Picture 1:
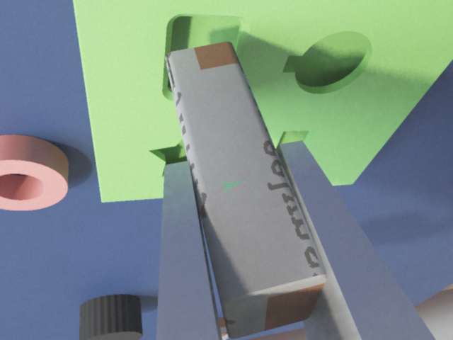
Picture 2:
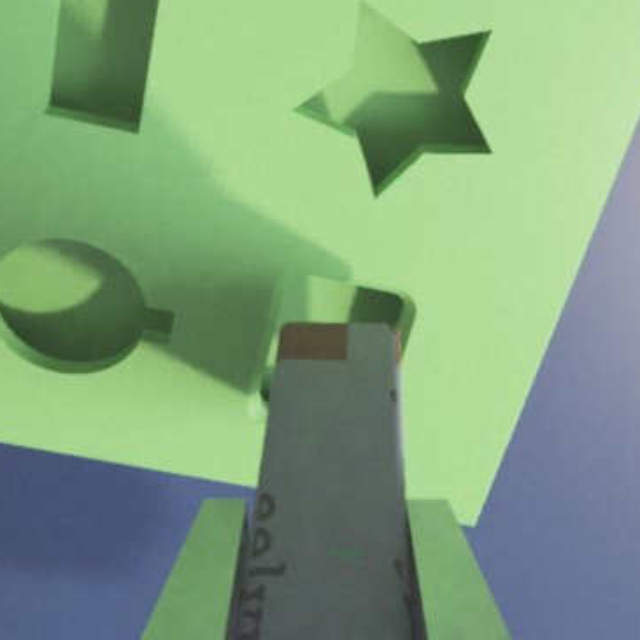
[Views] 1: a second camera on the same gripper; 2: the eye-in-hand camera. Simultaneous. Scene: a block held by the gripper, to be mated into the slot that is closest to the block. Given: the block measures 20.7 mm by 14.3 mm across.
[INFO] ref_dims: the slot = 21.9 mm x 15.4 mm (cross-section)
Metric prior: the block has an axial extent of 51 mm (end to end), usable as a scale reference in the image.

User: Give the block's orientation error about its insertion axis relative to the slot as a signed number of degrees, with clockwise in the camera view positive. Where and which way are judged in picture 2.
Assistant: -13°
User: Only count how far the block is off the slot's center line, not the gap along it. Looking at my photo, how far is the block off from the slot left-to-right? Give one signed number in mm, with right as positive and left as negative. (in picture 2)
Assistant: +1 mm
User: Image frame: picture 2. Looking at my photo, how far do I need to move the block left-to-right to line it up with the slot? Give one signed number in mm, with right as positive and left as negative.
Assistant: -1 mm
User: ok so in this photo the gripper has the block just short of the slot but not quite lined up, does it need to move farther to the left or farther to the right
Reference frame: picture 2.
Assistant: farther to the left
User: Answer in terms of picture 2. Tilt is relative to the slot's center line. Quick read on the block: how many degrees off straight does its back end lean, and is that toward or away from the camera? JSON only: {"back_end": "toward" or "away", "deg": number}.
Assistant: {"back_end": "away", "deg": 2}
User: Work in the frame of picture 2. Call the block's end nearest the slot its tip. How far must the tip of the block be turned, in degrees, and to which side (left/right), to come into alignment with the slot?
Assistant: 2 degrees, left
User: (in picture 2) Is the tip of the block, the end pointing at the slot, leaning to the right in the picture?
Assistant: Yes
